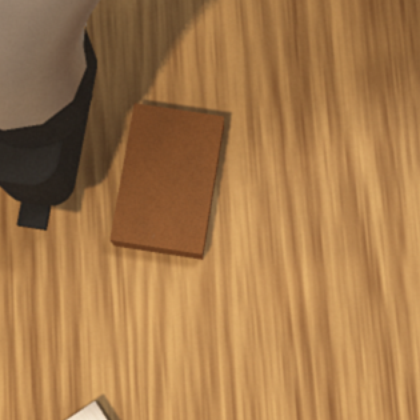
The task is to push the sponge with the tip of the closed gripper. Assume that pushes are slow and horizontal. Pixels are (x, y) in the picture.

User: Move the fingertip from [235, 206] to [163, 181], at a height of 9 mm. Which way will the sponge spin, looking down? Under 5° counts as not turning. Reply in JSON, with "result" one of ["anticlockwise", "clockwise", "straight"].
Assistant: {"result": "straight"}

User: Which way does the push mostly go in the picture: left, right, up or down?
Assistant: left
